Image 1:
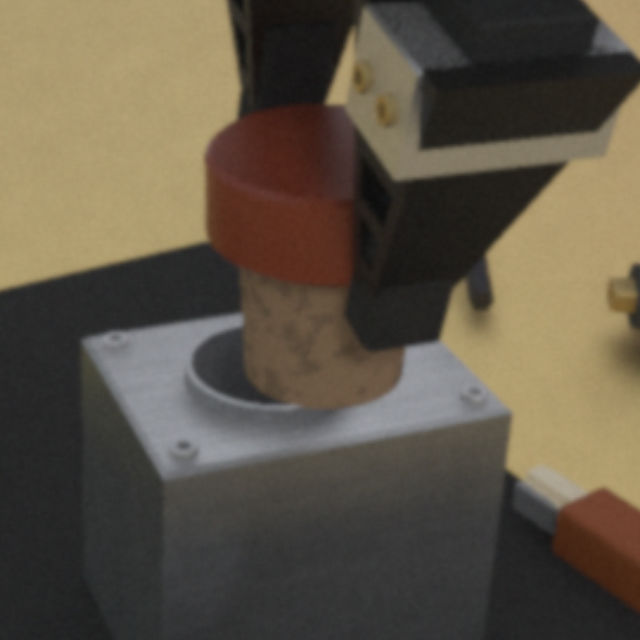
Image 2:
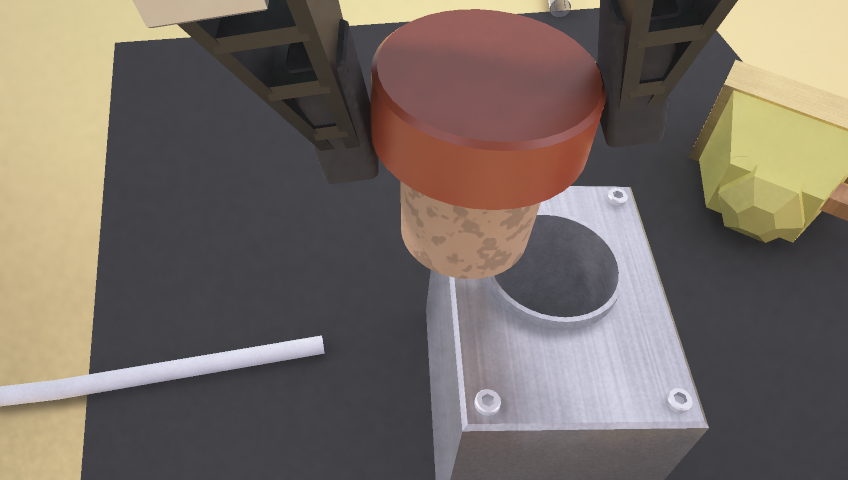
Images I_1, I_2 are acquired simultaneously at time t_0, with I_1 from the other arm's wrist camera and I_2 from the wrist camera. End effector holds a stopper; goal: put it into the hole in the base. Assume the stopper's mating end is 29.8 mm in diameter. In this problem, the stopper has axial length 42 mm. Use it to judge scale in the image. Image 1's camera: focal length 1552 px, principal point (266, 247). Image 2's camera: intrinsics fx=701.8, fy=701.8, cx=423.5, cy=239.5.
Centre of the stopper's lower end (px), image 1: (323, 366)
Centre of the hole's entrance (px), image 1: (270, 363)
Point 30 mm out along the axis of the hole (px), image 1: (277, 222)
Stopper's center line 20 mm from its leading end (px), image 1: (327, 266)
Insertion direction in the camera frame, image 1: [-0.04, 0.90, 0.44]
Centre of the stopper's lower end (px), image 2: (464, 229)
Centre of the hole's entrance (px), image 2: (554, 263)
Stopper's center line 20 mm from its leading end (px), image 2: (475, 161)
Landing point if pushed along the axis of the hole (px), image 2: (458, 263)
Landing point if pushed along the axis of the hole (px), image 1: (319, 423)

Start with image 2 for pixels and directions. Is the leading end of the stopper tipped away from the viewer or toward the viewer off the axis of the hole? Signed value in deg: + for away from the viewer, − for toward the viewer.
-2

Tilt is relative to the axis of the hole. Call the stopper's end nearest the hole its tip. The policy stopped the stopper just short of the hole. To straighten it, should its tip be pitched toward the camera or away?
Its tip should be pitched away from the camera.

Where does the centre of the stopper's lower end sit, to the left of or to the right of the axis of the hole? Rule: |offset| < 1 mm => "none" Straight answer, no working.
Left

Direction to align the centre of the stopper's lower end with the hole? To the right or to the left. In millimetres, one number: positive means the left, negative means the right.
-22

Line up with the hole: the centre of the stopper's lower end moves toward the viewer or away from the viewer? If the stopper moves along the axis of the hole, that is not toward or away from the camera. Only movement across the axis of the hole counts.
Away

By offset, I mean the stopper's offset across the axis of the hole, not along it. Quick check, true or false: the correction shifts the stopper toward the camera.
False

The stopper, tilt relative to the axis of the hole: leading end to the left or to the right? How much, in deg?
1 degree right

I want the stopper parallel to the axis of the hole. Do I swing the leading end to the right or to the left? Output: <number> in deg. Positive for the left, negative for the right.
1

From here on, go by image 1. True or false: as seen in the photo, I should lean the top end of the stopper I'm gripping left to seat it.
False
